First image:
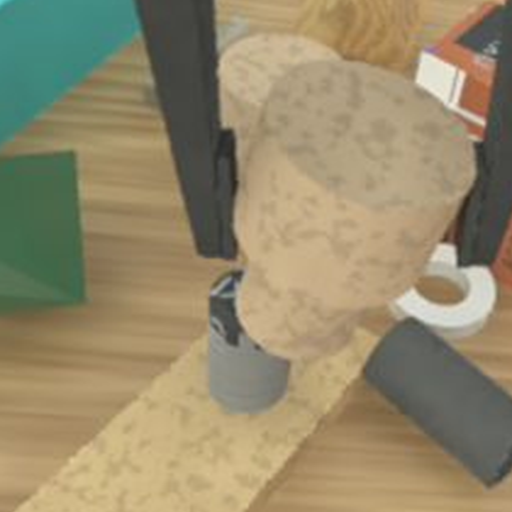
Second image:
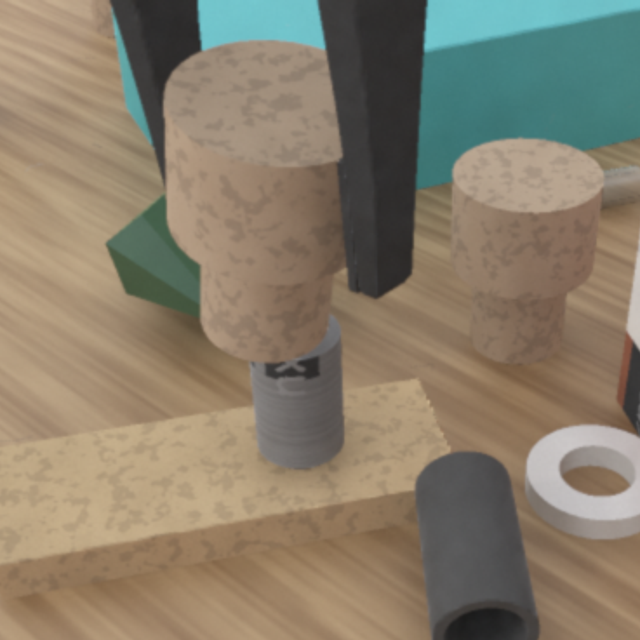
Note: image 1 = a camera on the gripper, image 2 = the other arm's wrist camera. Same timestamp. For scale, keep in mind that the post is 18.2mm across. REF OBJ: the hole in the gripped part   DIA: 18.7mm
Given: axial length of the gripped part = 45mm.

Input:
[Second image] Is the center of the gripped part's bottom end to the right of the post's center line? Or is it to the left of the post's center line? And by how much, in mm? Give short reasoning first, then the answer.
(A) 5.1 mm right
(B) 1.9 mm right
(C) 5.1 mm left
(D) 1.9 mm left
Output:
Bottom at (265, 319), post at (293, 323)
Gap along the axis ≈ 12.2 mm
Pushed straight on, it lands at (269, 373)
Its miss has a component of 27.3 px left
Scale that way ≈ 5.32 px/mm
Offset = 27.3 / 5.32 = 5.1 mm
=> C
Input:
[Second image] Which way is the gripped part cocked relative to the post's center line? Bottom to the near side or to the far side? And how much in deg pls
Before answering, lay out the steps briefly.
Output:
If it were straight, the gripped part would be seen about 55° from end-on
It's seen about 47° from end-on
Its upper end leans 55 - 47 = 8° to the near side, so its bottom points to the far side
=> Far side, 8°
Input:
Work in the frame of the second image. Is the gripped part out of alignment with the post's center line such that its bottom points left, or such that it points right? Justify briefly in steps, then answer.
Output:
Bottom at (265, 319)
30 mm back along its center line: (272, 181)
If it were straight, that would be at (252, 166)
The difference has a component of 19.4 px right
At about 6.25 px/mm, that's 19.4 / 6.25 = 3.1 mm
Its upper end leans asin(3.1 / 30) = 6° that way, so its bottom points left
=> Left
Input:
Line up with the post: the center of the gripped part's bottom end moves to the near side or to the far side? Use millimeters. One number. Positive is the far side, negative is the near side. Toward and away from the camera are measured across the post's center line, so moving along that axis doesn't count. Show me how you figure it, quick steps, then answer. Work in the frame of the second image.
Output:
The second image: bottom at (265, 319), post at (293, 323)
The first image: bottom at (296, 310), post at (255, 292)
Let g be the gap along the axis, d the offset away from the second image's camera, and s the offset to the right in the second image
s ≈ -5.1 mm
In the second image it looks 1.1 mm out along the axis: 0.82 g + 0.58 d + 0.01 s = 1.1
In the first image it looks 7.8 mm across the axis (right is positive): -0.74 d + 0.68 s = 7.8
Solving: g = 12.2 mm, d = -15.2 mm
=> 15.2
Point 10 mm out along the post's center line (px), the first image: (257, 259)
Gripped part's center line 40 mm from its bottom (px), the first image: (364, 154)
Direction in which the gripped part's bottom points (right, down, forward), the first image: [-0.35, 0.67, 0.66]
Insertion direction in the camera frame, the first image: [-0.18, 0.71, 0.68]
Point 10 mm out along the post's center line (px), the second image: (290, 280)
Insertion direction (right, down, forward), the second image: [0.00, 0.76, 0.65]
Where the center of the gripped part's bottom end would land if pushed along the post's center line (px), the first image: (291, 351)
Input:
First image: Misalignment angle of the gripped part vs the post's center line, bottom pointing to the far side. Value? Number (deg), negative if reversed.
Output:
1
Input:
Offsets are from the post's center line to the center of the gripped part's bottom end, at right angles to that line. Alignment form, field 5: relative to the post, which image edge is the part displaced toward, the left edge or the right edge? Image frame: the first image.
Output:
Right edge
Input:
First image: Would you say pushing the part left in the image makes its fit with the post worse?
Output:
No
